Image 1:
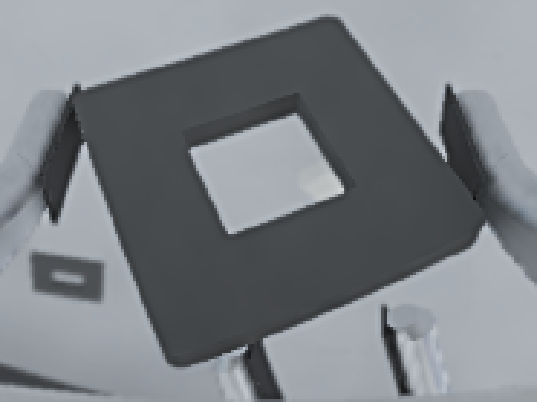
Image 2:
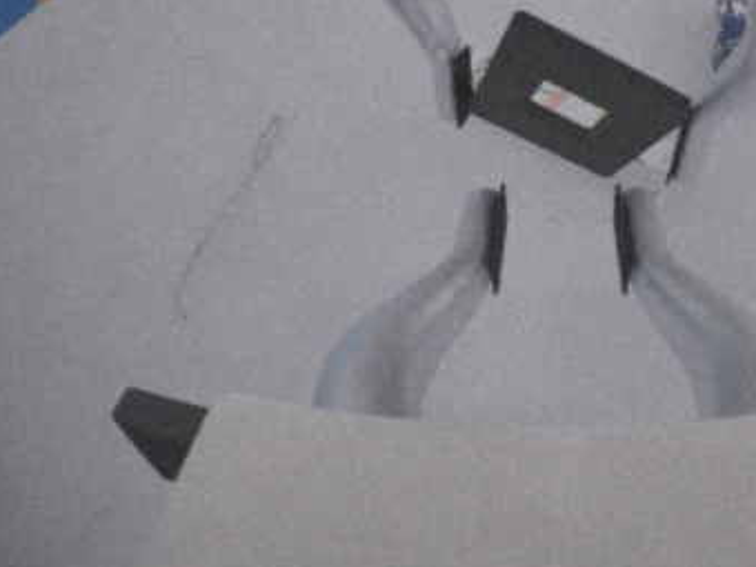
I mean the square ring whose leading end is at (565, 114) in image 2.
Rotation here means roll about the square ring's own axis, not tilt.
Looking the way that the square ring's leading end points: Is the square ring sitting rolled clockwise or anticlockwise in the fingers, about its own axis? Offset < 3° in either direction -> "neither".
Anticlockwise
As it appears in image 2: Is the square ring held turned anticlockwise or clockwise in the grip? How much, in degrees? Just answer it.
Clockwise, 24°
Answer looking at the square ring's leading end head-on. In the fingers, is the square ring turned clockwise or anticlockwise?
Clockwise
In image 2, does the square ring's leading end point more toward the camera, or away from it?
Toward
